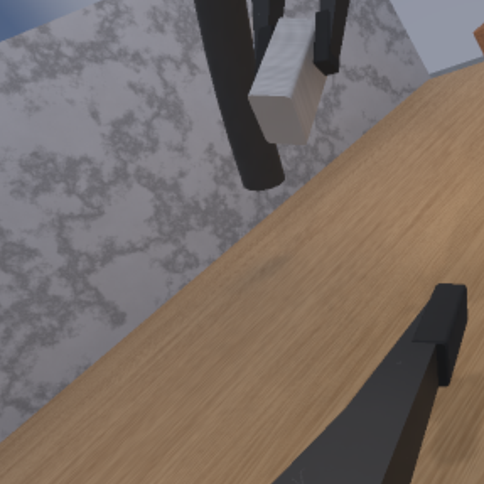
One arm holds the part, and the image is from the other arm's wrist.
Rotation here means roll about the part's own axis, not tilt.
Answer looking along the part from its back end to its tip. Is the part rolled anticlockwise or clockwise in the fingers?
anticlockwise

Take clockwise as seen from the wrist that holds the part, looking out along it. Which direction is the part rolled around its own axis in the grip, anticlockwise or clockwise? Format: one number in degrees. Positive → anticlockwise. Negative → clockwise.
18

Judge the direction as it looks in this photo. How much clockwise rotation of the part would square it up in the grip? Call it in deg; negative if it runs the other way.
-18

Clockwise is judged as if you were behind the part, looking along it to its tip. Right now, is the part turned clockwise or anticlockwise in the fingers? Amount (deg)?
18° anticlockwise
